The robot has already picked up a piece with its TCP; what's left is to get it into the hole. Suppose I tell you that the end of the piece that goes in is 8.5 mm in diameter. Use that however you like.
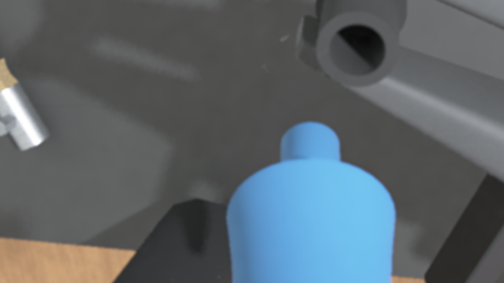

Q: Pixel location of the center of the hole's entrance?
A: [357, 50]
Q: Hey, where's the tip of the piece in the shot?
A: [310, 143]
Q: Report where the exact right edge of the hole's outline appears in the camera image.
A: [385, 54]
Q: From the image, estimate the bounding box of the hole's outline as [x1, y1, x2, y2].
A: [329, 23, 385, 75]
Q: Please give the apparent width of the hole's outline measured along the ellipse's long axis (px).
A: 57
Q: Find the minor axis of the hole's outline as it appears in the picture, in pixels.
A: 52
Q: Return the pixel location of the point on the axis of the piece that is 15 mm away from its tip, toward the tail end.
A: [311, 217]
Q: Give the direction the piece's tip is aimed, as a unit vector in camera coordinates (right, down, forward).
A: [-0.04, -0.74, 0.67]
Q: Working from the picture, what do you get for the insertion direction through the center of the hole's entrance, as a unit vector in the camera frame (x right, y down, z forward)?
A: [0.05, -0.62, 0.78]
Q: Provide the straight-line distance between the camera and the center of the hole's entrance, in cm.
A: 15.6 cm
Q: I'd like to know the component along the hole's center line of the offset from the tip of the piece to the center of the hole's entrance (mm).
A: 28.1
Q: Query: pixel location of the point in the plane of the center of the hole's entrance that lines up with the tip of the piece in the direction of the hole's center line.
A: [323, 55]
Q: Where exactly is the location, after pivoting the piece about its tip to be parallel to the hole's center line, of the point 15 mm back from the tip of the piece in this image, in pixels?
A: [300, 203]
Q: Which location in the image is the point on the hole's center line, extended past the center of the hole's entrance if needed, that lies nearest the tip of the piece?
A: [349, 138]
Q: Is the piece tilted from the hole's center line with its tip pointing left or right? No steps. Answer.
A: Left
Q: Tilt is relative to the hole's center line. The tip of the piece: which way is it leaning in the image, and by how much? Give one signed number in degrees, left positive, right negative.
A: 6°
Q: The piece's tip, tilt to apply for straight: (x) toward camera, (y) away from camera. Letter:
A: y
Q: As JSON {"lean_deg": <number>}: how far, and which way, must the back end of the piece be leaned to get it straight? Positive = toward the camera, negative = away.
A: {"lean_deg": 9}
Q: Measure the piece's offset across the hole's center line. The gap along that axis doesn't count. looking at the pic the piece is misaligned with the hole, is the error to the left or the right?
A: to the left
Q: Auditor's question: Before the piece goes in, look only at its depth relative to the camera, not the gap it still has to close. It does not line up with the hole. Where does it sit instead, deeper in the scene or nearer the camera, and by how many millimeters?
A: Deeper in the scene, 1.7 mm
